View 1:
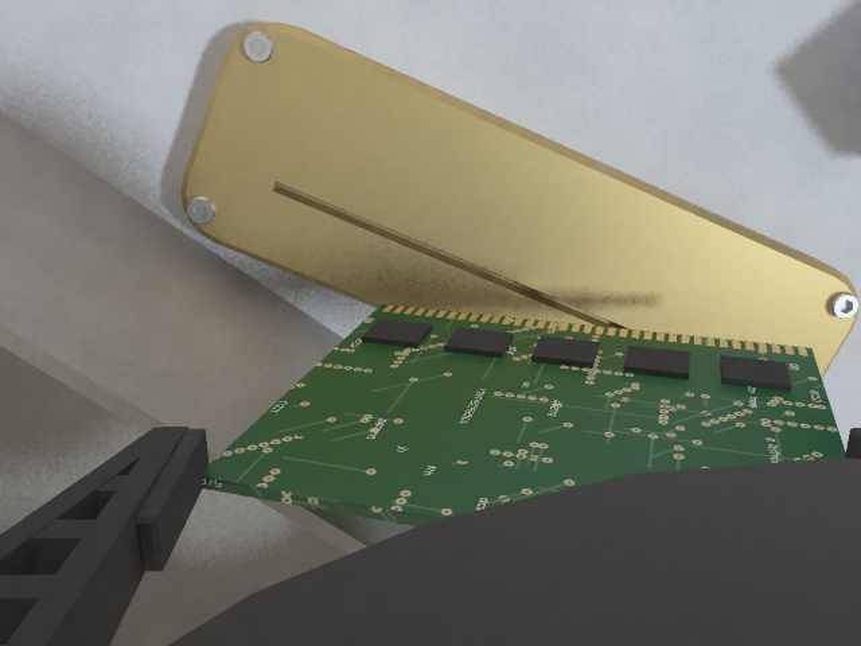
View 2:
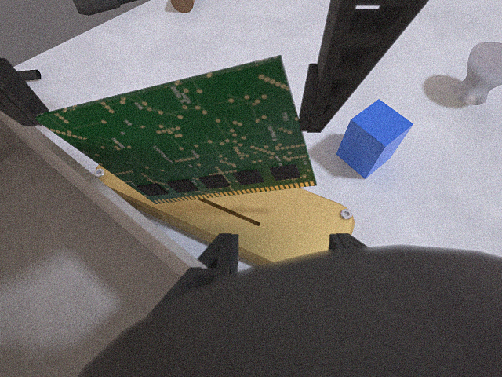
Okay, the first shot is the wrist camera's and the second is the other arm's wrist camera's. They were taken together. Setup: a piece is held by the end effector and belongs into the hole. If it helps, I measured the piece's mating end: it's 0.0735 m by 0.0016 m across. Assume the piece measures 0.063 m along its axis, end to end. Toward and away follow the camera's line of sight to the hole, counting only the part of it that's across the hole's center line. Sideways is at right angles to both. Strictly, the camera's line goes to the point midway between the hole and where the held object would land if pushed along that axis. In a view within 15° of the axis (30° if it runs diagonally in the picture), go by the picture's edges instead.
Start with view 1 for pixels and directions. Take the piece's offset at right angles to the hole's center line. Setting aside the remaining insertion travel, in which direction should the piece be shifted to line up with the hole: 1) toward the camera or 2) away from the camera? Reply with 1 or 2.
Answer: 1

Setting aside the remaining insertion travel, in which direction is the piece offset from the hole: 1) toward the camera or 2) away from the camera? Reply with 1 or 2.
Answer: 2

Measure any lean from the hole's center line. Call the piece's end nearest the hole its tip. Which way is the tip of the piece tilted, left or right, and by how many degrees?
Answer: Right, 17 degrees

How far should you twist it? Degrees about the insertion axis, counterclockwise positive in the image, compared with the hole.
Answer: -23

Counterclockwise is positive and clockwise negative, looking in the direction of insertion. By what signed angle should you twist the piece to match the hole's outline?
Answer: -23°

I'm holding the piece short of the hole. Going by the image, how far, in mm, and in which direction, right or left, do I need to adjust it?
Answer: 16 mm, left

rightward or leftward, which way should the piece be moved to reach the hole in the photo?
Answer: leftward

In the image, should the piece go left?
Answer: Yes
